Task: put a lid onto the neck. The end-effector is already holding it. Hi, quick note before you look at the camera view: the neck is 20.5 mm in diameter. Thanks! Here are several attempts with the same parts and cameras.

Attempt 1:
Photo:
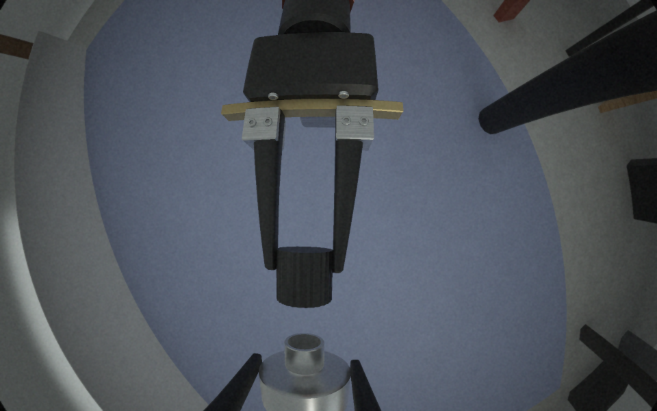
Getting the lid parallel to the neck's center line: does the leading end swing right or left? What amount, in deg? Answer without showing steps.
0°
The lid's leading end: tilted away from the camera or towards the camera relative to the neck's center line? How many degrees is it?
0°

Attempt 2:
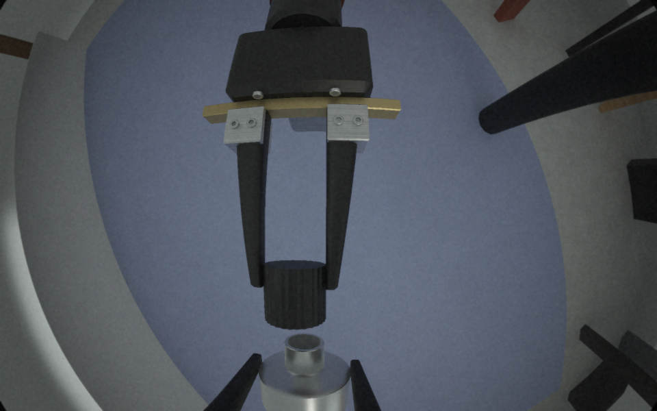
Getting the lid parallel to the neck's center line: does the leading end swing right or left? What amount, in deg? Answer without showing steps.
left, 1°
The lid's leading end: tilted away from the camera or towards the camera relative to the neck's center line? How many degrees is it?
towards, 2°

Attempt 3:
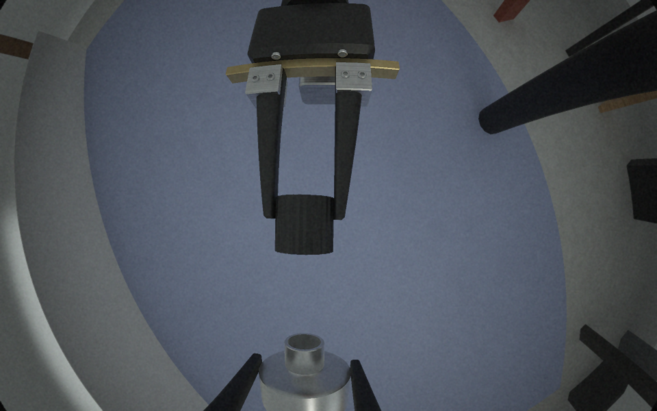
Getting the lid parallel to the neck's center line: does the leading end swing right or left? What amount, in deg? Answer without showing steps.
0°
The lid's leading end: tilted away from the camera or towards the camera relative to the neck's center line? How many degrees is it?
0°

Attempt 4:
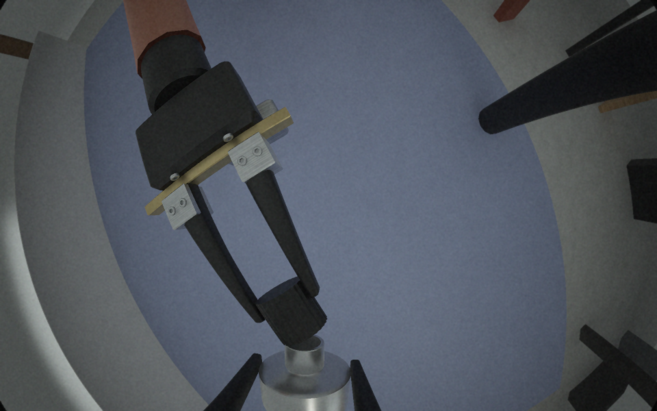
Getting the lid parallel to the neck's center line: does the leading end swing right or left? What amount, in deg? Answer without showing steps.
left, 31°

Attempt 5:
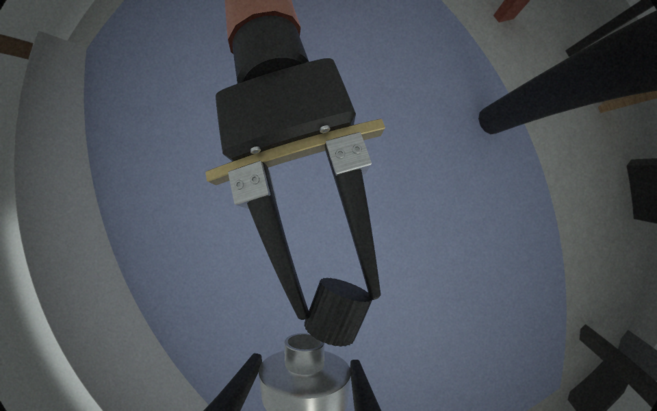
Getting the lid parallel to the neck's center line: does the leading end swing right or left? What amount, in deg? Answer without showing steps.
right, 18°
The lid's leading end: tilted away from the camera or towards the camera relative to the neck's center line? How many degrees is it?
away, 4°

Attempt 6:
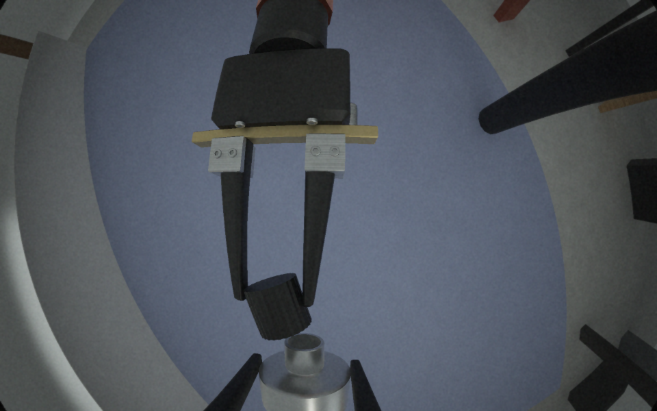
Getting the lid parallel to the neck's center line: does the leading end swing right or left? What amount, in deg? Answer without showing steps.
left, 18°

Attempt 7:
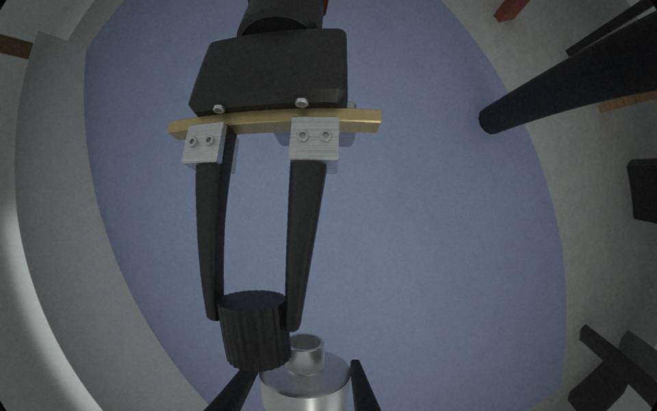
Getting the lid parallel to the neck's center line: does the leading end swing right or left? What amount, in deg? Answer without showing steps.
left, 4°
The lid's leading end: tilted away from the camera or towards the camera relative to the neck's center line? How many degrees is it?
towards, 1°
